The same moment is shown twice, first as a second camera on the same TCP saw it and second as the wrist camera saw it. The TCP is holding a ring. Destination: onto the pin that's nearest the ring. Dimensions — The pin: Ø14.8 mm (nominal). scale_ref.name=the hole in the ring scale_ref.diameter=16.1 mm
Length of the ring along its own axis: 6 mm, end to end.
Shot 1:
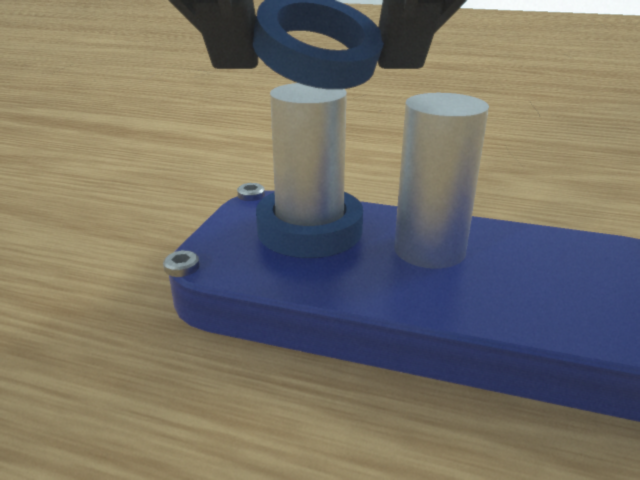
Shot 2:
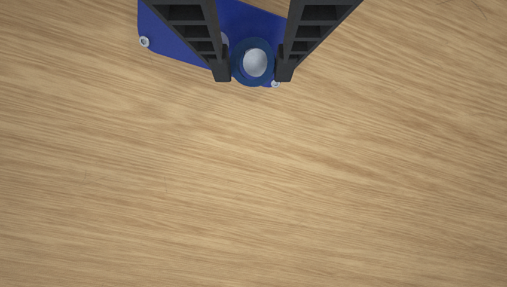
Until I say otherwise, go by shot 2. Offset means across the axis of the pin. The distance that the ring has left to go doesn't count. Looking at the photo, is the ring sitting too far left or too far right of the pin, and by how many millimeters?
Too far left, 1.3 mm
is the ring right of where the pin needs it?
no
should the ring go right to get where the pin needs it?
yes
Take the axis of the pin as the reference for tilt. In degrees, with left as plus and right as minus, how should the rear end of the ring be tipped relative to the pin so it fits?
-13°
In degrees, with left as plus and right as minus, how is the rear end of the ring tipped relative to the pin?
+13°
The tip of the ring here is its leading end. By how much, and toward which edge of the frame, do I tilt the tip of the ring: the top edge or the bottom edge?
17° toward the top edge
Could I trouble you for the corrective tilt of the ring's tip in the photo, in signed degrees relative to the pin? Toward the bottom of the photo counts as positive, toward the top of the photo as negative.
-17°
